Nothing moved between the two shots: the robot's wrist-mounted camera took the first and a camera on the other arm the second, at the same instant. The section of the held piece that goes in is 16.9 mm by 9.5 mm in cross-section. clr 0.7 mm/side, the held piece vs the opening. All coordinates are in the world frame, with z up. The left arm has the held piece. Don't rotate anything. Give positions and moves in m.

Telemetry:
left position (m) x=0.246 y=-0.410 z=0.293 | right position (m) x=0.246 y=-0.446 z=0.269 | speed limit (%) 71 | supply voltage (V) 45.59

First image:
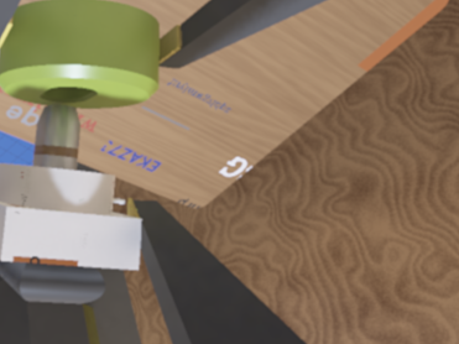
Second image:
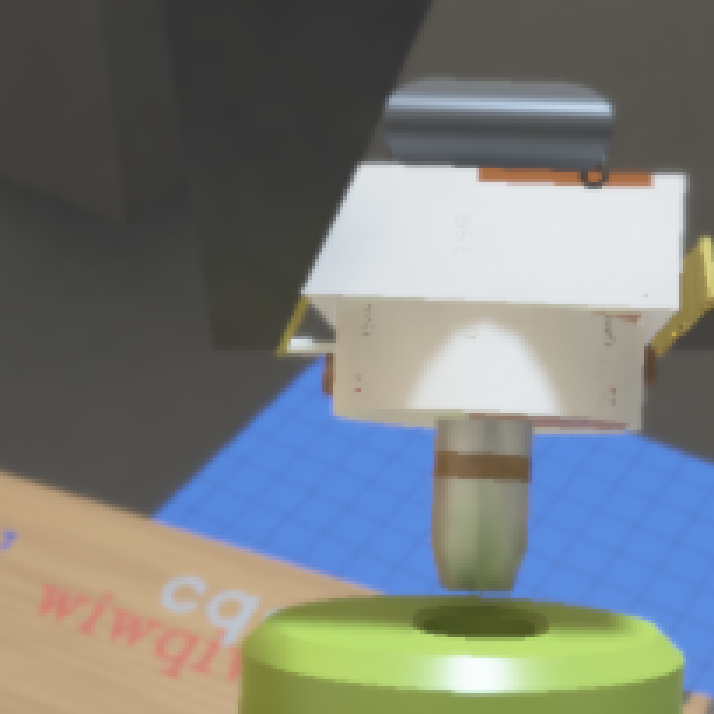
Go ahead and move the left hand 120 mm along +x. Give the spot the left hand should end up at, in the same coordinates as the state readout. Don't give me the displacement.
x=0.366 y=-0.410 z=0.293
